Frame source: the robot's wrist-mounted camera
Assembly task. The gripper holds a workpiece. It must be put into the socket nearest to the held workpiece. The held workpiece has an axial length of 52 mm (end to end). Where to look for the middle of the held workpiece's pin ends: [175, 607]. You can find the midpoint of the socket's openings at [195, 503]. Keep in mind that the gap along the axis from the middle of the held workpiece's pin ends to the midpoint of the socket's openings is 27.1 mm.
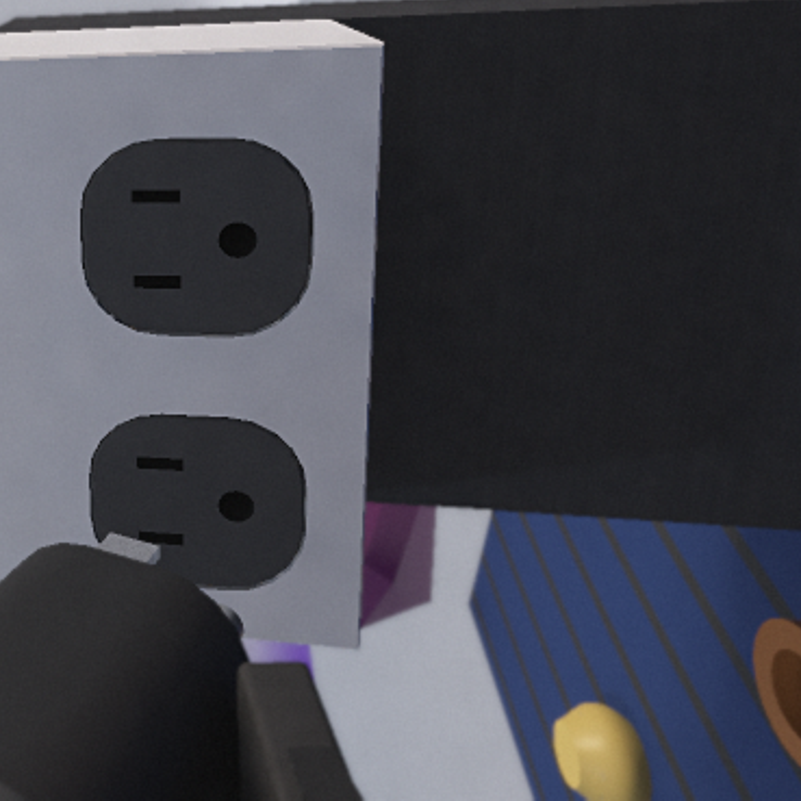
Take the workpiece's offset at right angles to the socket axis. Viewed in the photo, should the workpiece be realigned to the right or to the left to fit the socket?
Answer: Right
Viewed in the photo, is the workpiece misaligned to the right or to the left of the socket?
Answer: Left
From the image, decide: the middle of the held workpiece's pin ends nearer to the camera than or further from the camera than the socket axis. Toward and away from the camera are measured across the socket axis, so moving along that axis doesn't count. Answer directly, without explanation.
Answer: Nearer
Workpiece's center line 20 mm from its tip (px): [110, 702]
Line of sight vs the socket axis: 34°
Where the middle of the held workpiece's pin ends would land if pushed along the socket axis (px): [171, 476]
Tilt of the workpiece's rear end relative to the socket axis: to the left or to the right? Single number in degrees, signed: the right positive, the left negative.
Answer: -19
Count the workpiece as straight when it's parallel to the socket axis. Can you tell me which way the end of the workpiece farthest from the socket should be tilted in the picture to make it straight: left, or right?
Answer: Right
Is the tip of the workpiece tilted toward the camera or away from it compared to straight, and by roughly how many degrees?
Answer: Away from the camera, 12°
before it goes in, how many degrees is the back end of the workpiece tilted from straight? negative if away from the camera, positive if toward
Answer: +12°
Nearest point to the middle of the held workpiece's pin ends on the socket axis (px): [205, 640]
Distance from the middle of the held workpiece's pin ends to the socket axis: 5.6 mm
